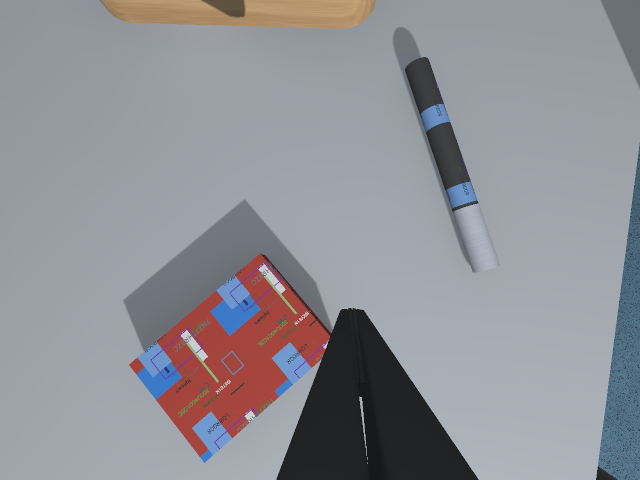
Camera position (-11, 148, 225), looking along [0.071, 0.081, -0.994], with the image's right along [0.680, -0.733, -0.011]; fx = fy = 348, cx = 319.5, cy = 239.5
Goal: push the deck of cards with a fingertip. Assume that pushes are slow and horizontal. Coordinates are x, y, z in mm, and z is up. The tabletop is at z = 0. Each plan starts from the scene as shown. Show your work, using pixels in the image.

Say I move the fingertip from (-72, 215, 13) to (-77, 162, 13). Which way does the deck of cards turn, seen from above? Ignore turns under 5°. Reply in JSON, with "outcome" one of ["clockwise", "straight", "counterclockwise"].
Center of mass: (237, 351)
Path: (177, 276) to (231, 343)
Looking along the push, its line passes 1 mm left of the center of mass.
That leaves almost no lever to turn it.
Answer: {"outcome": "straight"}

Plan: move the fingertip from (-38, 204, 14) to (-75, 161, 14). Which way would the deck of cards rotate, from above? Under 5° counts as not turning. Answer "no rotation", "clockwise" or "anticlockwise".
Center of mass: (237, 351)
Path: (227, 247) to (235, 342)
The line of the push goes through the center of mass.
The fingertip meets that side 34° from head-on, so it slides along it, and the force ends up left of the center of mass.
That turns it clockwise.
Answer: clockwise

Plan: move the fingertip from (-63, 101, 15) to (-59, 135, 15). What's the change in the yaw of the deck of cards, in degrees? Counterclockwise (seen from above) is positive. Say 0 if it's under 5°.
Center of mass: (237, 351)
Path: (324, 399) to (285, 352)
Looking along the push, its line passes 23 mm right of the center of mass.
Pushing on the right turns it counterclockwise.
Answer: 13

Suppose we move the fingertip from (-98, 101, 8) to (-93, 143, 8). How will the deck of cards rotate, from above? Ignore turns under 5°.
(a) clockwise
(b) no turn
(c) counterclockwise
Center of mass: (237, 351)
Path: (283, 440) to (238, 384)
Looking along the push, its line passes 12 mm left of the center of mass.
Pushing on the left turns it clockwise.
Answer: a

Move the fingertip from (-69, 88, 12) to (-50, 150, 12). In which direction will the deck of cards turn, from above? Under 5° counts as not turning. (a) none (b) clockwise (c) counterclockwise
Center of mass: (237, 351)
Path: (332, 421) to (278, 323)
Looking along the push, its line passes 30 mm right of the center of mass.
Pushing on the right turns it counterclockwise.
Answer: c
